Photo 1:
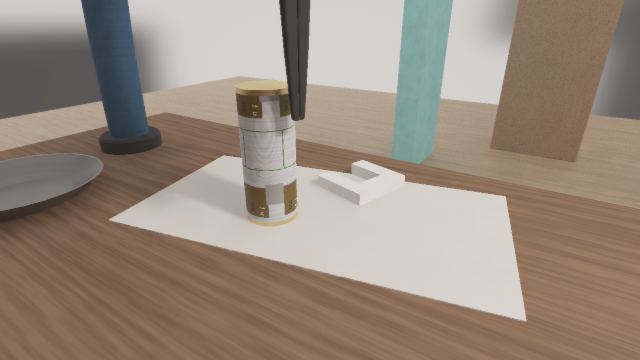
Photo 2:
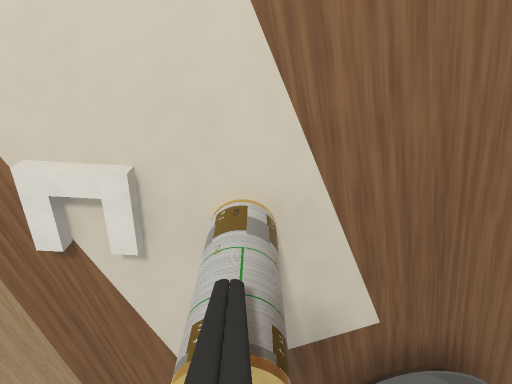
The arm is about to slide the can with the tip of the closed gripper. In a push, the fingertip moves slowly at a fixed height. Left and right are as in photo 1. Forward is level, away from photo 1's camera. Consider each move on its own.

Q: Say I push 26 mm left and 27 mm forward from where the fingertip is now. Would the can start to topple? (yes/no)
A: yes

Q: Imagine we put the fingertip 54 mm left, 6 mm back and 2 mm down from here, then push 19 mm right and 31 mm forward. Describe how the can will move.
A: It starts to tip over.
